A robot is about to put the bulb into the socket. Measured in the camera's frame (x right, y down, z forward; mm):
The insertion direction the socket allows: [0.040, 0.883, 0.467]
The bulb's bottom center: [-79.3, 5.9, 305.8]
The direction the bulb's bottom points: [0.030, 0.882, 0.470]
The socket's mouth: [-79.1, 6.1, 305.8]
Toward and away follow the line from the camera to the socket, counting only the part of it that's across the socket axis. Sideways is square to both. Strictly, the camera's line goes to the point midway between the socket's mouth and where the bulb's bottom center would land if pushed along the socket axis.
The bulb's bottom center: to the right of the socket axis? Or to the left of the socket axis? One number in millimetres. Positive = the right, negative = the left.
0

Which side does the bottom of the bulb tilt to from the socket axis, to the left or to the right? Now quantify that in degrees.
Left, 1°

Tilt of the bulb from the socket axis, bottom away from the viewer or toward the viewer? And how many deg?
0°
